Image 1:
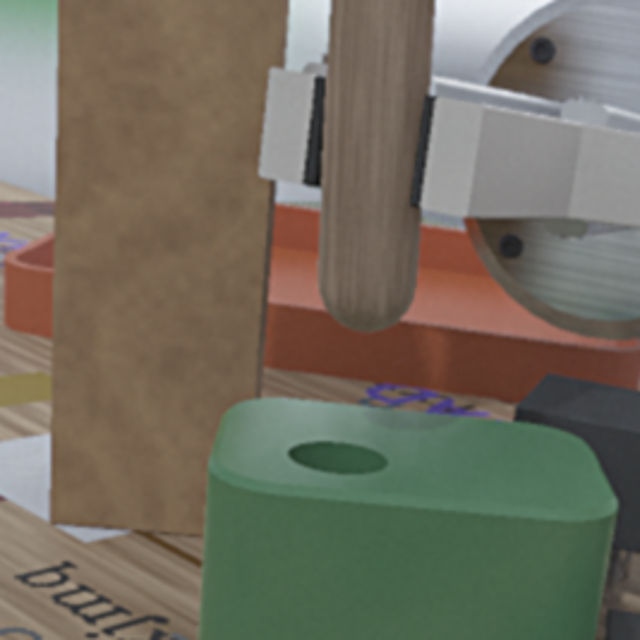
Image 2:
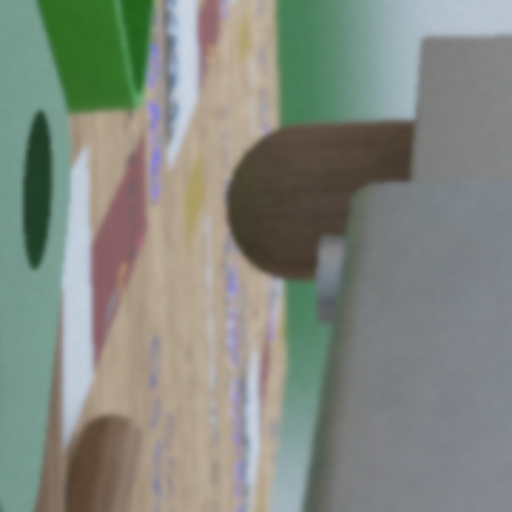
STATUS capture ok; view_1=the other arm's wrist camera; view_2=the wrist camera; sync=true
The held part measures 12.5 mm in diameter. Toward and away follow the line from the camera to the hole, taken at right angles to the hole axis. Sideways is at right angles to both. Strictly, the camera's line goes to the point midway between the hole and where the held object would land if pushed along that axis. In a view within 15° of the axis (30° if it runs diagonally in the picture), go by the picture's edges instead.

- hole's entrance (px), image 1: (338, 457)
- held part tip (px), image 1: (364, 329)
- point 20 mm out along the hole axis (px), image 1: (352, 305)
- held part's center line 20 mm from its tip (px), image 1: (373, 169)
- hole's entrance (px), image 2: (38, 188)
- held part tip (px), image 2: (226, 204)
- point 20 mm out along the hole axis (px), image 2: (273, 171)
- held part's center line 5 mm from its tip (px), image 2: (286, 201)
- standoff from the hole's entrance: 16.3 mm
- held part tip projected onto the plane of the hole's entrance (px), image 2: (29, 219)
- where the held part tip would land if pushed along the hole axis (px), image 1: (352, 450)
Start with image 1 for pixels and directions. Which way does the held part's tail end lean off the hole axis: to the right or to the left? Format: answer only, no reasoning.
left
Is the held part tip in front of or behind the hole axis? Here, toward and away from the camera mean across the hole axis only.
behind
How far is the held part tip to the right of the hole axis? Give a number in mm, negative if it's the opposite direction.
1.8
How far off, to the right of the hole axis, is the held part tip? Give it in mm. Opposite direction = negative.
1.8
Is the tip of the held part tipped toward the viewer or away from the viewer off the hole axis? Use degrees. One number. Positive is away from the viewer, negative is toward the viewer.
-0.6
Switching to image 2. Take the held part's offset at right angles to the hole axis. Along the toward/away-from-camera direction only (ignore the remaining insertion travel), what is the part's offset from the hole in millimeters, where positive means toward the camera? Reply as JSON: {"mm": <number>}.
{"mm": 3.3}
